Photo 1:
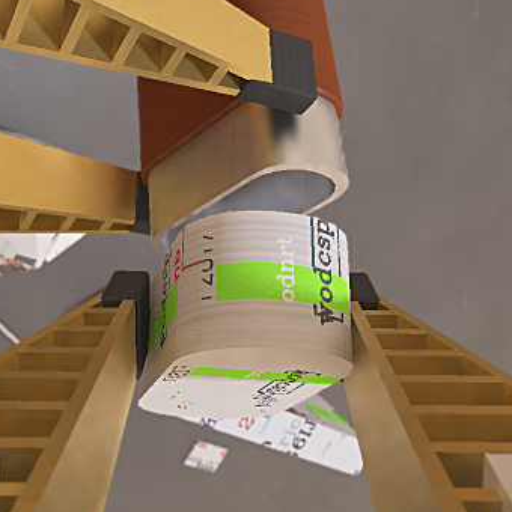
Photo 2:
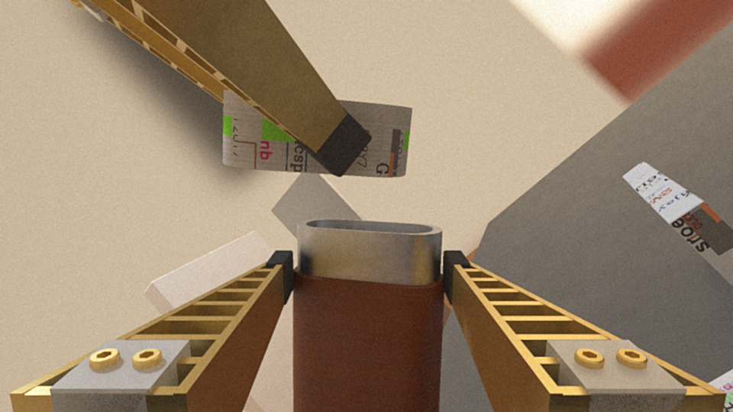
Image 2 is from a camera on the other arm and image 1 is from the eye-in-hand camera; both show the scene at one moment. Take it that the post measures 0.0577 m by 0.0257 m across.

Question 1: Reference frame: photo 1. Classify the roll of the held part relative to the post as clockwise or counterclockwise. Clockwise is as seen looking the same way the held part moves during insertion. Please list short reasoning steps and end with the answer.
Across its leading end, its midline runs from (160, 264) to (309, 279)
Matched to the post, that would run from (174, 253) to (292, 288)
So it's rolled about 25° counterclockwise
Final answer: counterclockwise
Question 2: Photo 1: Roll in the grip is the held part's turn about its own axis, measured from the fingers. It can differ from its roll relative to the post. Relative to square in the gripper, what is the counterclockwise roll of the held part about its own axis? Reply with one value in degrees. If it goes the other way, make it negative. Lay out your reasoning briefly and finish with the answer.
Across its leading end, its midline runs from (160, 264) to (309, 279)
Square in the fingers, that would run from (159, 271) to (314, 272)
So it's rolled about 16° clockwise
Final answer: -16
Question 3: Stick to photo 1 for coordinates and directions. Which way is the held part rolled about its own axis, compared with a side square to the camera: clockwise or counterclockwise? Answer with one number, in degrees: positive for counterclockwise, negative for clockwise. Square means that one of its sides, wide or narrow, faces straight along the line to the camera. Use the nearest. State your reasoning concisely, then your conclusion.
Across its leading end, its midline runs from (160, 264) to (309, 279)
Square to the camera, that would run from (159, 271) to (314, 272)
So it's rolled about 15° clockwise
Final answer: -15
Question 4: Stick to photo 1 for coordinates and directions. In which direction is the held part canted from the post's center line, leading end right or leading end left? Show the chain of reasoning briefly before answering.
Leading end at (236, 272)
20 mm back along its center line: (235, 371)
If it were straight, that would be at (246, 370)
The difference has a component of 10.7 px left
At about 5.22 px/mm, that's 10.7 / 5.22 = 2.0 mm
Its rear end leans asin(2.0 / 20) = 6° that way, so its leading end points right
Final answer: right
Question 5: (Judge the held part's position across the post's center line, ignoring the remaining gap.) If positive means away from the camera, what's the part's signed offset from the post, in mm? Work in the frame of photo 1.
-23.2 mm
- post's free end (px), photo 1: (244, 216)
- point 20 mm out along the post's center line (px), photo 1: (253, 295)
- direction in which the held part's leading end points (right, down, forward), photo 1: [0.01, -0.89, 0.45]
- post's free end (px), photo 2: (368, 225)
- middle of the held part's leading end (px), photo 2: (317, 167)
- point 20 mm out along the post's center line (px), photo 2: (369, 175)
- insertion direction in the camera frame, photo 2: [-0.02, 0.99, 0.12]
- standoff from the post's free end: 22.8 mm
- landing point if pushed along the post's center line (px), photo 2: (316, 231)
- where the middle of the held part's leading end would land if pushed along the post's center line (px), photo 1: (226, 173)
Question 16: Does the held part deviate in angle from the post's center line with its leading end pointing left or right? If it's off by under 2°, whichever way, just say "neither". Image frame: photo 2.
left
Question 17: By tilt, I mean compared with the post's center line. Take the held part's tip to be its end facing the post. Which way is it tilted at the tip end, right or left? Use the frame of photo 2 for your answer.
left
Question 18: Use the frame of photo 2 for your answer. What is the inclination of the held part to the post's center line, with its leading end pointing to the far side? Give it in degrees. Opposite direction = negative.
5
